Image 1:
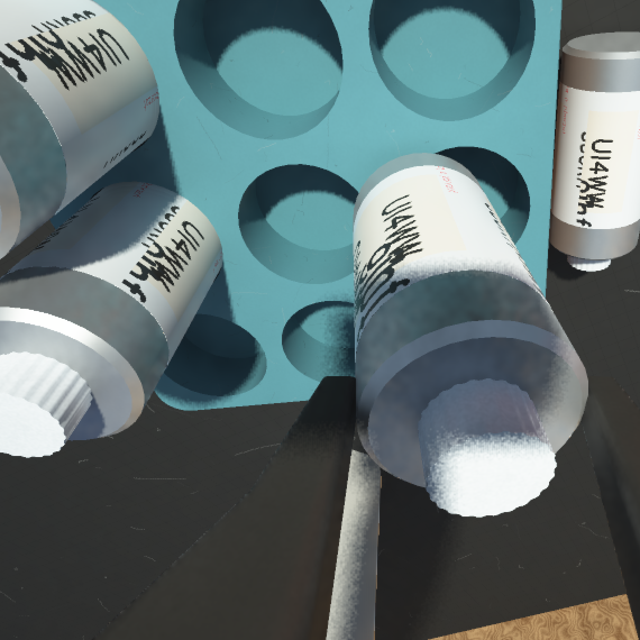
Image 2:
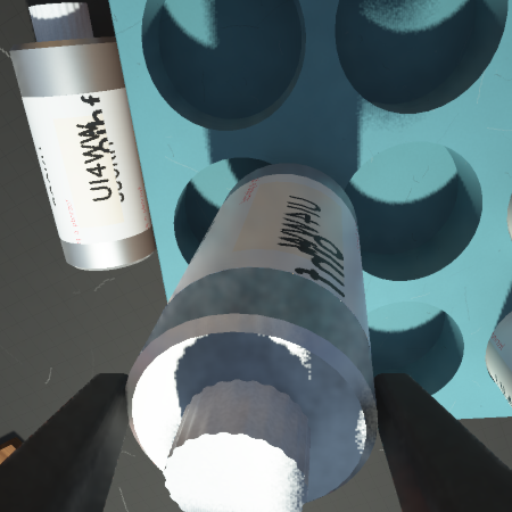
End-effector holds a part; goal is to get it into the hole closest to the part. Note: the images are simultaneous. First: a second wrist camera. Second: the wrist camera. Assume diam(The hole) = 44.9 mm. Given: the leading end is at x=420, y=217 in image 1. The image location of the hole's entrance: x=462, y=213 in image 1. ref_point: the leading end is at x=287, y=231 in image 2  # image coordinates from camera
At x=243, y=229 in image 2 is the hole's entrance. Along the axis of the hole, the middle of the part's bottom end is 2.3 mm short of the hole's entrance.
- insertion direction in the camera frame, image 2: [0.03, -0.49, 0.87]
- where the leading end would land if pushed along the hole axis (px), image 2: x=287, y=229
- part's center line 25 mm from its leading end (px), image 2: x=280, y=264
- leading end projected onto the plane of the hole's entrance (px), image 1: x=420, y=214
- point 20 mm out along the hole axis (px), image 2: x=239, y=251
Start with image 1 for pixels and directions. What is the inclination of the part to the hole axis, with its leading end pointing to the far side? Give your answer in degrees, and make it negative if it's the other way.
2
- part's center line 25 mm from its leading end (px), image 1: x=430, y=253
